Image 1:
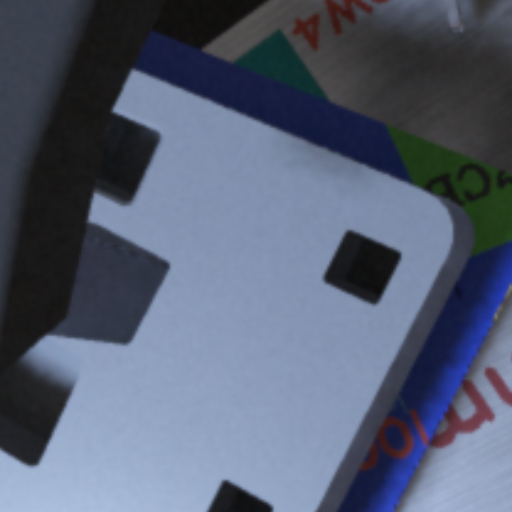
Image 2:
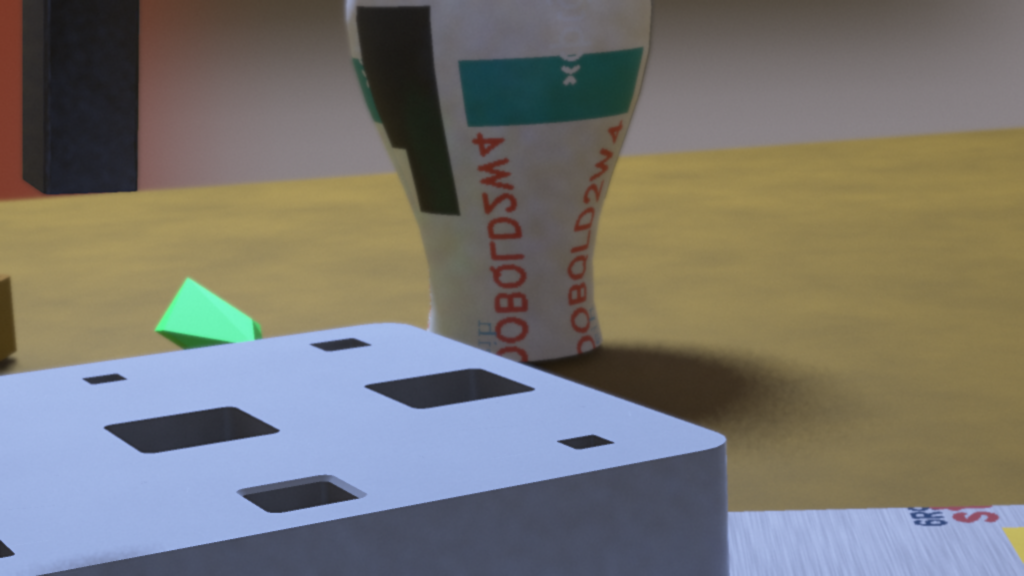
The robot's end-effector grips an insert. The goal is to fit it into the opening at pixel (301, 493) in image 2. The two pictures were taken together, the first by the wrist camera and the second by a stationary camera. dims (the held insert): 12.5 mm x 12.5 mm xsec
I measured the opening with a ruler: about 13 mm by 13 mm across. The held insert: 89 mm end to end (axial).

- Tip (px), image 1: (110, 284)
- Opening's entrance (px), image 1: (112, 153)
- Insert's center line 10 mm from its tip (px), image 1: (81, 277)
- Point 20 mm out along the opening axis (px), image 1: (67, 144)
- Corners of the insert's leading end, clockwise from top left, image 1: (93, 222), (172, 263), (128, 347), (51, 303)
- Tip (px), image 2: (79, 185)
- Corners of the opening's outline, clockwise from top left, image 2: (239, 490), (326, 475), (364, 495), (274, 512)
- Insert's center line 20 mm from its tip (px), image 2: (80, 33)
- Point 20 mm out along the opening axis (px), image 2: (292, 349)
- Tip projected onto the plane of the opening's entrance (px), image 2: (105, 501)
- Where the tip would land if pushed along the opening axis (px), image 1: (204, 280)
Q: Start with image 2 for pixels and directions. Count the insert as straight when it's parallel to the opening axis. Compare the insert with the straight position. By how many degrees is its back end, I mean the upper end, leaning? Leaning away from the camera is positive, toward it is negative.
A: -3°
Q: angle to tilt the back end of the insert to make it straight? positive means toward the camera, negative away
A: -3°
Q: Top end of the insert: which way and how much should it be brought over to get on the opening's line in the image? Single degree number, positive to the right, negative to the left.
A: -5°
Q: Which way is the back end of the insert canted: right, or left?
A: It's canted right.
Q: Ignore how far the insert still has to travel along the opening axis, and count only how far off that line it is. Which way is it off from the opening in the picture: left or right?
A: Left
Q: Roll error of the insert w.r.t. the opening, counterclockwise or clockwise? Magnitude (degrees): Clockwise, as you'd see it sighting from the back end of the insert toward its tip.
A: Clockwise, 1°
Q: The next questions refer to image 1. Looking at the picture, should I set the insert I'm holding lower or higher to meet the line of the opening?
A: higher
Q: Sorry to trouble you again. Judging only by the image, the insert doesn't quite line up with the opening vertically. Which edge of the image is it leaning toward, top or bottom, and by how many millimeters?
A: Bottom, 19.4 mm
